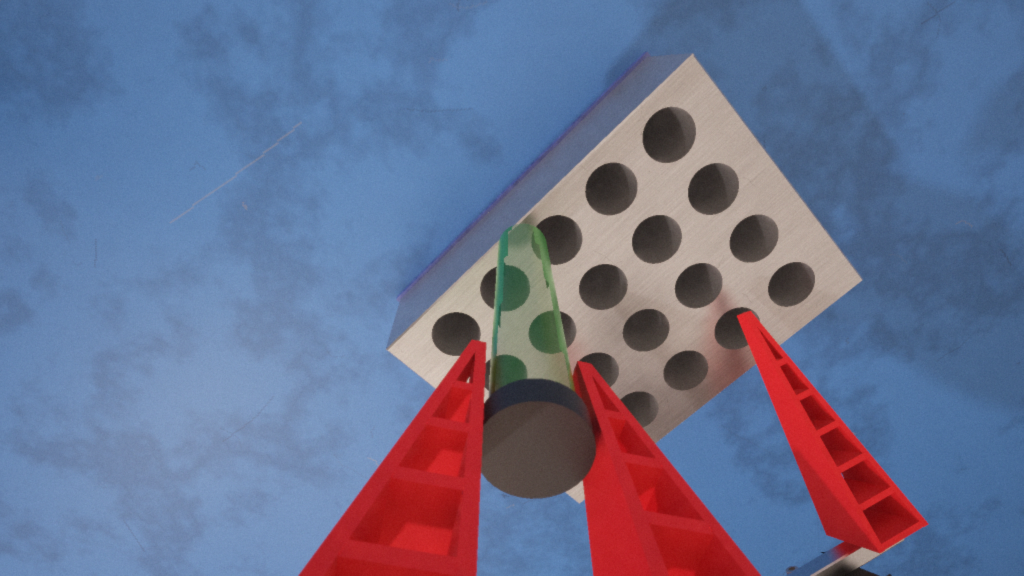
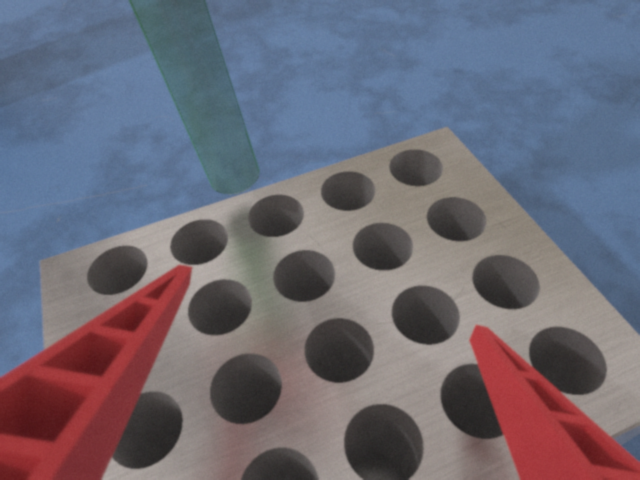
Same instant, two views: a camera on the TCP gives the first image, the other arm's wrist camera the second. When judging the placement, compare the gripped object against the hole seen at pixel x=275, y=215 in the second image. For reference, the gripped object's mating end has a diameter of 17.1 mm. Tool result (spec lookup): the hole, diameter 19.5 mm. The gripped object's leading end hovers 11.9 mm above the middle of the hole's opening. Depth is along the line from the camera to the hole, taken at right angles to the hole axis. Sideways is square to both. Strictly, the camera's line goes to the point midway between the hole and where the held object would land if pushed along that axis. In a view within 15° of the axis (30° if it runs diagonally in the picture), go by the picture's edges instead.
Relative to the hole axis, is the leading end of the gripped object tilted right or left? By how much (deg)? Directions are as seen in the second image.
Right, 4.2°

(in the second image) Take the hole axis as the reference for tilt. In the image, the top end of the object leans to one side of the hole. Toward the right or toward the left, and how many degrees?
Toward the left, 4.2°

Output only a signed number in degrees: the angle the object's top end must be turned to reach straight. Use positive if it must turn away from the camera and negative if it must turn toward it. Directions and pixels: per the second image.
-1.5

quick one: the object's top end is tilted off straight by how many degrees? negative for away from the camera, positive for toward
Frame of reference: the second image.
-1.5°

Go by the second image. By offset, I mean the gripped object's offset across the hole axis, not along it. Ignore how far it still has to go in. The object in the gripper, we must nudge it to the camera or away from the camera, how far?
To the camera, 9.9 mm.
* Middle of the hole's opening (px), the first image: (556, 240)
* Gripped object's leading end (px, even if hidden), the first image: (522, 246)
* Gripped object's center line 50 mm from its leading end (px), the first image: (526, 305)
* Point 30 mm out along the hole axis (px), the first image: (571, 267)
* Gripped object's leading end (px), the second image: (235, 177)
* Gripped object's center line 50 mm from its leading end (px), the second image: (182, 37)
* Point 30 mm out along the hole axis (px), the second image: (262, 148)
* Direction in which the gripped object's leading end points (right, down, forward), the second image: [0.14, 0.62, 0.78]
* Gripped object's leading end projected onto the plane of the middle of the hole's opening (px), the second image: (242, 201)
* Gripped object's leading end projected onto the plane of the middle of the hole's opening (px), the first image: (519, 236)
